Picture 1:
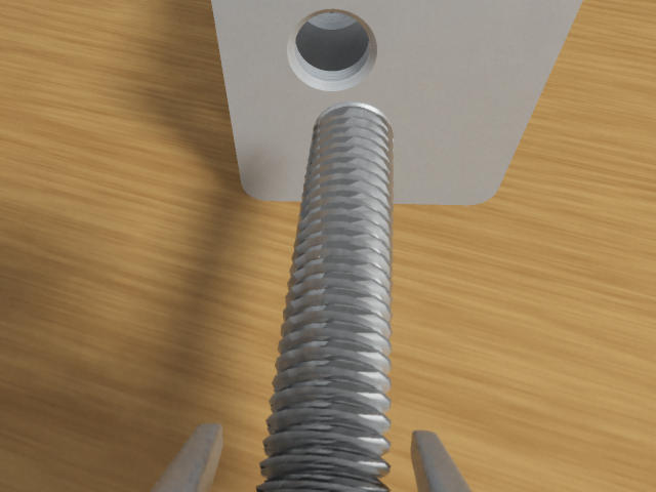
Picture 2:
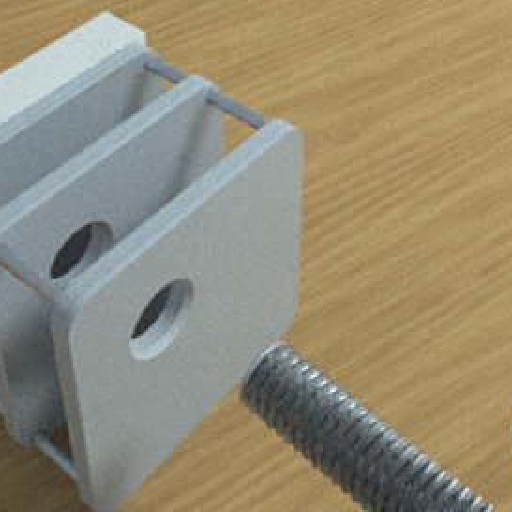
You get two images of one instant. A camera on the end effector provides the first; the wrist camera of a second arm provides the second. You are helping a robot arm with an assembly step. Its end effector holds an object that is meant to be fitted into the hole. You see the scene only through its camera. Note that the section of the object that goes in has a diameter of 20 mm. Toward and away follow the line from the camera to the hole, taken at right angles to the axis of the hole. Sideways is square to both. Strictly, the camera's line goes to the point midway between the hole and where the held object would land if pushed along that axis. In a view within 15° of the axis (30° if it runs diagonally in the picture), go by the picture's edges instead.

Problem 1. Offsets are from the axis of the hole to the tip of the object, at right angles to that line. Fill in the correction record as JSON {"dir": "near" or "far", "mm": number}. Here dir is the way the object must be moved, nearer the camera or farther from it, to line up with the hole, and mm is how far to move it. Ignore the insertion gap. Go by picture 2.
{"dir": "near", "mm": 3}

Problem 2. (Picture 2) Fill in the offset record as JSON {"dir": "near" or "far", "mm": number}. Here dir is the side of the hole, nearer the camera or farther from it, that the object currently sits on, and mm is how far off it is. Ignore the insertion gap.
{"dir": "far", "mm": 3}

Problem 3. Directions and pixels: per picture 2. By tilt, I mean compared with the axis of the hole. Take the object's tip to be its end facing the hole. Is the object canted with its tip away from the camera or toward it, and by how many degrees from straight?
Tip away from the camera, 3°

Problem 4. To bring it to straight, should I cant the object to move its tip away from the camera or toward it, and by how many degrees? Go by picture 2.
Tip toward the camera, 3°

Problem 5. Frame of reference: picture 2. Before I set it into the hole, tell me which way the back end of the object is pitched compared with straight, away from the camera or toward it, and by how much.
Toward the camera by 3°

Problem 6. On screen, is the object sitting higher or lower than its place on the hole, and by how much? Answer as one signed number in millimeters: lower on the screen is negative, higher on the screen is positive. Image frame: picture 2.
+4 mm

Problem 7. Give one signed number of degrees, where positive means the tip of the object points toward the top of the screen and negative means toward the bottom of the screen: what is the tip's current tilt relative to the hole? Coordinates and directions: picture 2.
4

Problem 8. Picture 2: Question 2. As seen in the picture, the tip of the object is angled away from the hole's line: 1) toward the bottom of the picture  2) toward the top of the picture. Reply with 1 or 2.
2

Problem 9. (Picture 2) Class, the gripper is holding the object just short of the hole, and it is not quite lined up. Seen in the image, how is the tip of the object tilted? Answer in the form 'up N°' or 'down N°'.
up 4°
